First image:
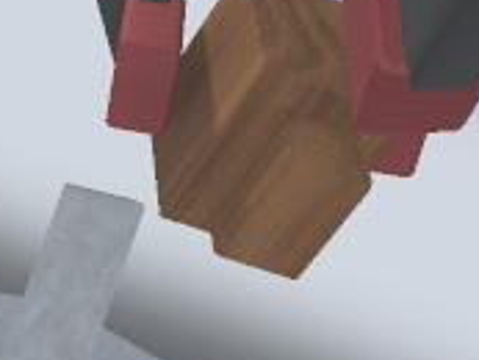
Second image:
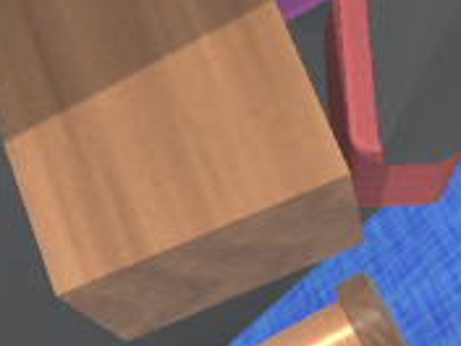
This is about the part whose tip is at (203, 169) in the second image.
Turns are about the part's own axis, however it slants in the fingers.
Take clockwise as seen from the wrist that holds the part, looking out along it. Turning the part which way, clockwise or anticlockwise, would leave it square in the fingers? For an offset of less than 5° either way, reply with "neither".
Clockwise
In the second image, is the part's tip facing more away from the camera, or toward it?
Away
